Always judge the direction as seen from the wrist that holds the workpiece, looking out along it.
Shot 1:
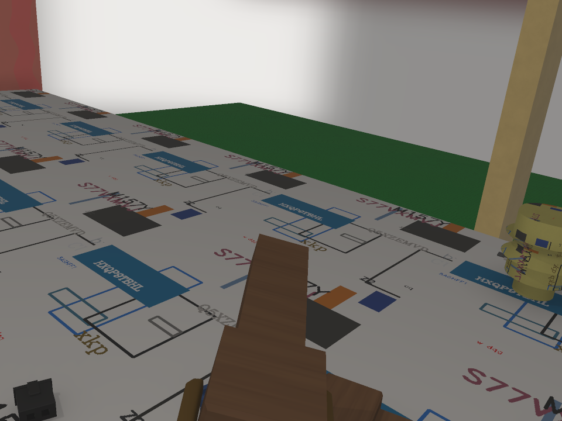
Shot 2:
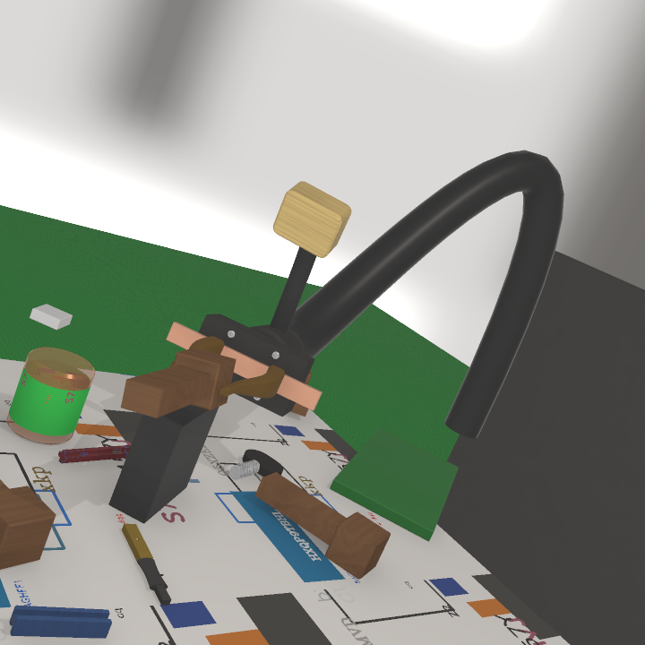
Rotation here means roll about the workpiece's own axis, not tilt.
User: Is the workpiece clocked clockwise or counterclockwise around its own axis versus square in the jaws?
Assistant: Clockwise
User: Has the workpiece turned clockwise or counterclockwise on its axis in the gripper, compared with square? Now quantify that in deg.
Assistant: 11° clockwise
